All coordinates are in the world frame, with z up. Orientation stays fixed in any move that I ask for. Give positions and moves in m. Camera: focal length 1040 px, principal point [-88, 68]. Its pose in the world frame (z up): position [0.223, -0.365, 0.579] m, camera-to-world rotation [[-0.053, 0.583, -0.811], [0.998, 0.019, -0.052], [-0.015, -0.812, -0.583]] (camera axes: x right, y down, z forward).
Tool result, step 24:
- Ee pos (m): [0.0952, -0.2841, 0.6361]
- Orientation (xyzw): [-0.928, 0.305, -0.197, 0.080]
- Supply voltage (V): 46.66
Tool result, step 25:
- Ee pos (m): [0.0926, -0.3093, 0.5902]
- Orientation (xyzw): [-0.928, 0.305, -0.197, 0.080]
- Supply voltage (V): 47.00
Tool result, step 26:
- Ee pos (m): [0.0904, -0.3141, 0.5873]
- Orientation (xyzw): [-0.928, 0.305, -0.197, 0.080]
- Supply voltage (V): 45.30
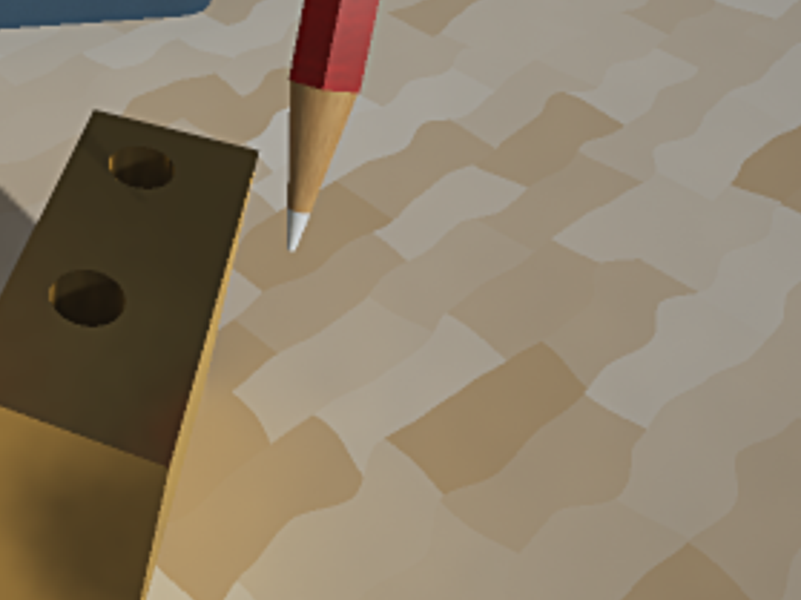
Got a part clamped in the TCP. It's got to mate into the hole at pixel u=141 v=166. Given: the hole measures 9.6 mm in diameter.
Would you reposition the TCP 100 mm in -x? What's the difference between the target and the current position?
[-0.1000, 0.0000, 0.0000]

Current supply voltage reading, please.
45.30 V

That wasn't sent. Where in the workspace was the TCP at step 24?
[0.0952, -0.2841, 0.6361]
